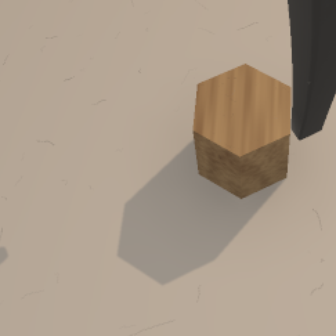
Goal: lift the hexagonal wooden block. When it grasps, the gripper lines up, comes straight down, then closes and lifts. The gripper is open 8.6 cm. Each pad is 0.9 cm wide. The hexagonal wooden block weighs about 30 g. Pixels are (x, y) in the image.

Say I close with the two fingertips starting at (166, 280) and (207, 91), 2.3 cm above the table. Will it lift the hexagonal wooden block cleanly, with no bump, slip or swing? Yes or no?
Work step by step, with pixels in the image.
Way in: clear.
The fingers overlap it by 1.5 cm from their tips.
They only catch its edge, so the first finger pushes it aside.
Answer: No
